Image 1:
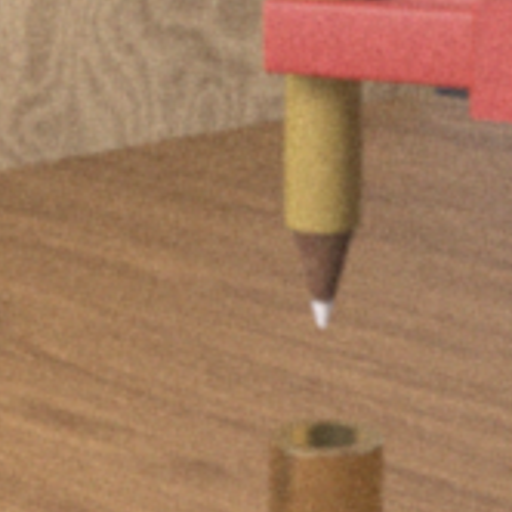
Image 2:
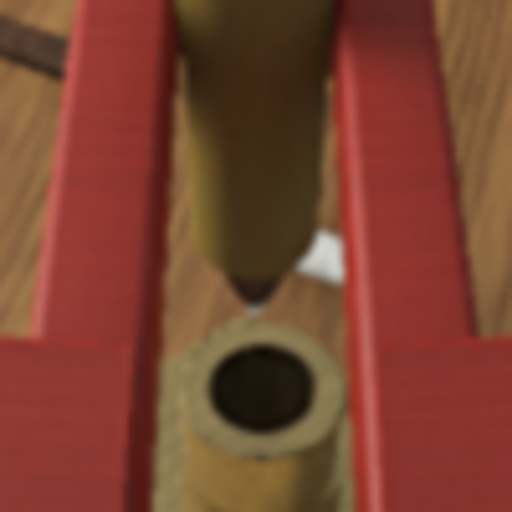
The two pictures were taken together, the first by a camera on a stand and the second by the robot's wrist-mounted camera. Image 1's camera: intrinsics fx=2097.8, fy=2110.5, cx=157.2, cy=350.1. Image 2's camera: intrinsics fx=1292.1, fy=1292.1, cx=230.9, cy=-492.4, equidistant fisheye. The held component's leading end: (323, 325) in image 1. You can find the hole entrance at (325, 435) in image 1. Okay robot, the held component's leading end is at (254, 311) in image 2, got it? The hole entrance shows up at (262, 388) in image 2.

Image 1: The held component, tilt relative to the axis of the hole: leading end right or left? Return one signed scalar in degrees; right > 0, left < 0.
0
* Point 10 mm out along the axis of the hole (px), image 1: (326, 396)
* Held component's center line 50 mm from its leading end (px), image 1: (323, 118)
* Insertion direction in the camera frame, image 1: [0.02, 0.96, 0.28]
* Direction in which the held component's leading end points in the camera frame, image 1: [0.02, 0.96, 0.28]
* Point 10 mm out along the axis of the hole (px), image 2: (262, 363)
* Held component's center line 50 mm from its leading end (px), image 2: (255, 123)
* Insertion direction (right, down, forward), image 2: [0.01, 0.91, 0.42]
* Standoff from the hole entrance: 28 mm
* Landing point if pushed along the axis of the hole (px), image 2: (254, 387)
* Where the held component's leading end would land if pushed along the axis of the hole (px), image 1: (322, 437)
